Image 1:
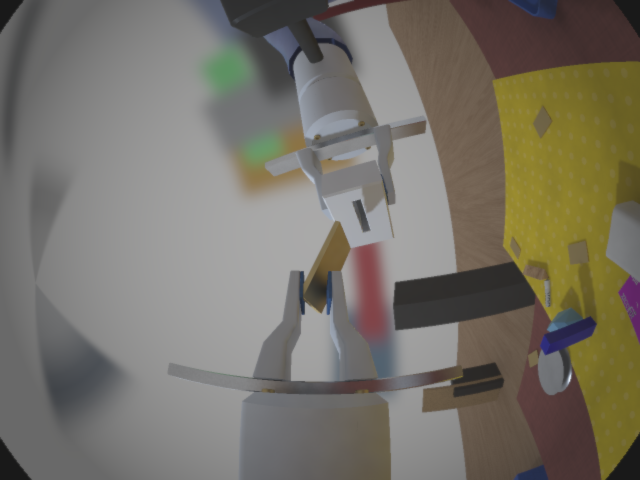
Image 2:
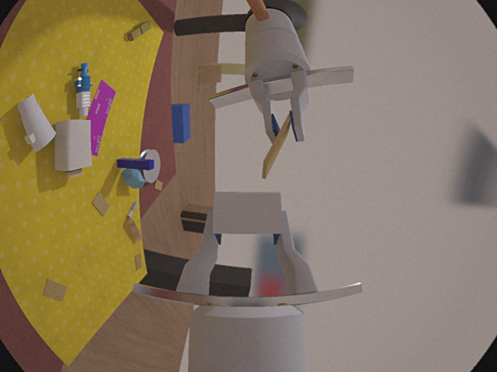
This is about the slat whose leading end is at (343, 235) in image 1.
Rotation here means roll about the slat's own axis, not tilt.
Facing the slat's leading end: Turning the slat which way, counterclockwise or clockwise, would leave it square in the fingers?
counterclockwise

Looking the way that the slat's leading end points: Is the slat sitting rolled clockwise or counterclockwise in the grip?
counterclockwise

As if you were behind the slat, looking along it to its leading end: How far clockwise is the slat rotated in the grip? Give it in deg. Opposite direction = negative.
-21

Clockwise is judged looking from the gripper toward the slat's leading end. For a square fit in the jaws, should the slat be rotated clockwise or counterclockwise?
clockwise

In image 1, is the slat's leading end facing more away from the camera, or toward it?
away
